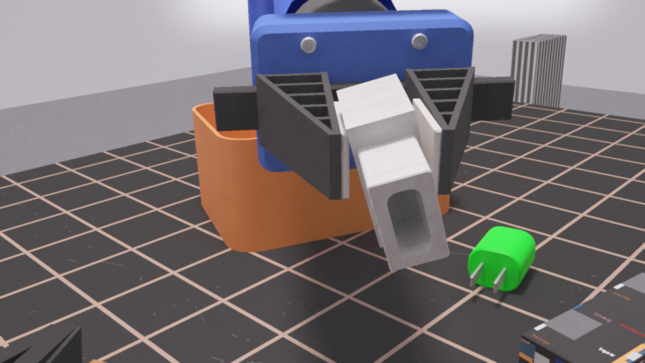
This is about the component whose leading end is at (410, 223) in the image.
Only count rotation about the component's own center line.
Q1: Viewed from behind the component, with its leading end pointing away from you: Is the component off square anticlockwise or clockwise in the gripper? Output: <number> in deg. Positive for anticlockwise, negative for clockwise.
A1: -14.9

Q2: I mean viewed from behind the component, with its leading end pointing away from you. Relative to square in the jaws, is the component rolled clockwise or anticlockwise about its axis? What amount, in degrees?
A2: 14.9 deg clockwise

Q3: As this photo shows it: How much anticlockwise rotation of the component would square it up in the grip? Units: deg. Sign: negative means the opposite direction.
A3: -14.9
